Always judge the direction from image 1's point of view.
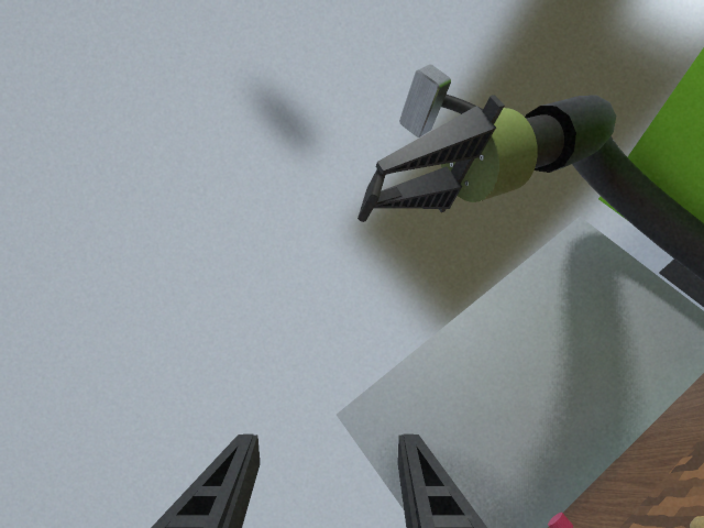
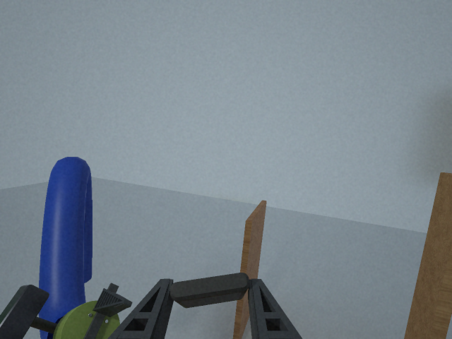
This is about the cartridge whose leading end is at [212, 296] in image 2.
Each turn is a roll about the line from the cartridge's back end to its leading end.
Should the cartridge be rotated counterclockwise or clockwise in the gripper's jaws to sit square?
counterclockwise
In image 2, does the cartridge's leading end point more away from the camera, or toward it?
away
